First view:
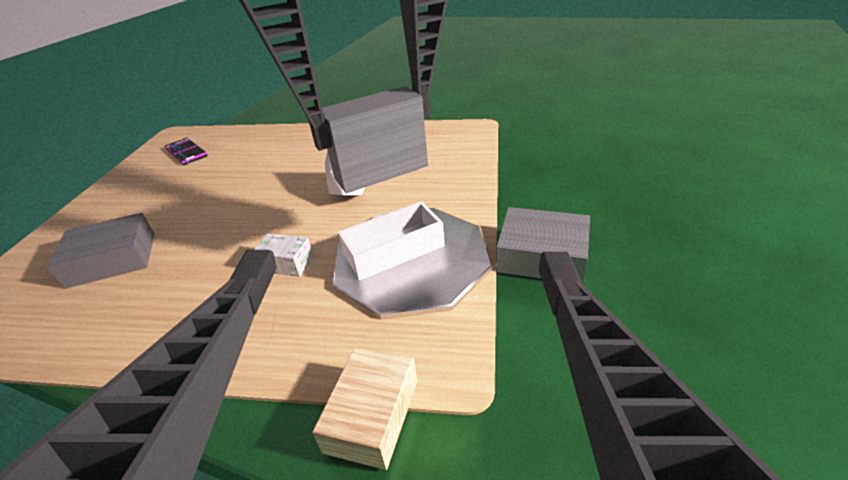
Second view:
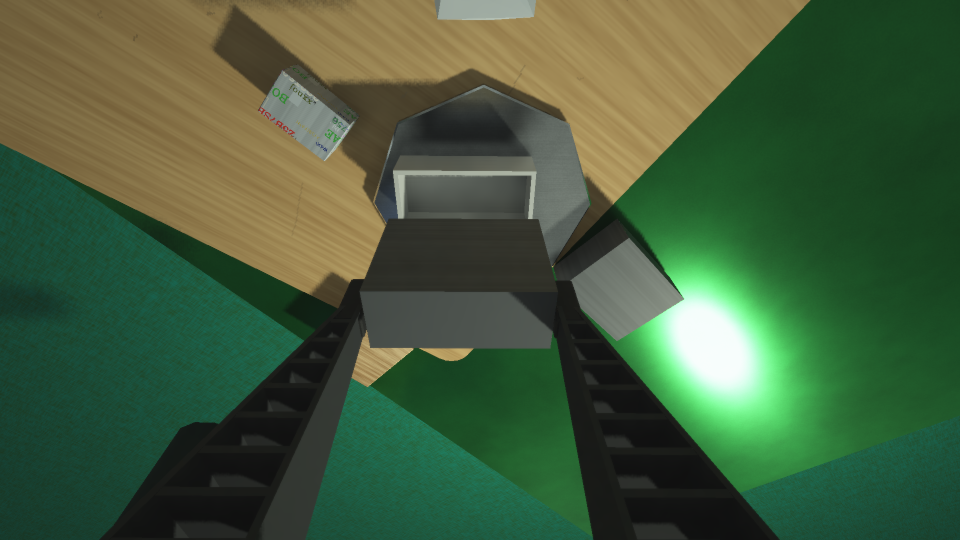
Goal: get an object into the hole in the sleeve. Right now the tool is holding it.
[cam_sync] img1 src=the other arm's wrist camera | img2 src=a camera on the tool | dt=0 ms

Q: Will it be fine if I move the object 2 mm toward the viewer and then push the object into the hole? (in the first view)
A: Yes. It's already straight, so go ahead.
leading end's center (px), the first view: [381, 172]
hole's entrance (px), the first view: [390, 227]
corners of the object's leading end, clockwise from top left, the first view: [334, 178], [413, 153], [428, 166], [345, 194]
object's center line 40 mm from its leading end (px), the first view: [372, 114]
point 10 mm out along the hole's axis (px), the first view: [388, 215]
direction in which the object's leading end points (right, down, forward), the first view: [0.08, 0.78, 0.62]
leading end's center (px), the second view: [464, 244]
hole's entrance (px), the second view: [465, 202]
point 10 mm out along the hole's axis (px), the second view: [464, 211]
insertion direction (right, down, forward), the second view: [0.00, -0.55, 0.83]
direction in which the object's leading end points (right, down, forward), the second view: [0.00, -0.55, 0.83]
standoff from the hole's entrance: 44 mm
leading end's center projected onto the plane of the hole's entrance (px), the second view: [466, 199]
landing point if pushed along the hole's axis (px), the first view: [390, 225]

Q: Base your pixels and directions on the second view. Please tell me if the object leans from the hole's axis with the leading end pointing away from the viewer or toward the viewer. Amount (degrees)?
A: 0°
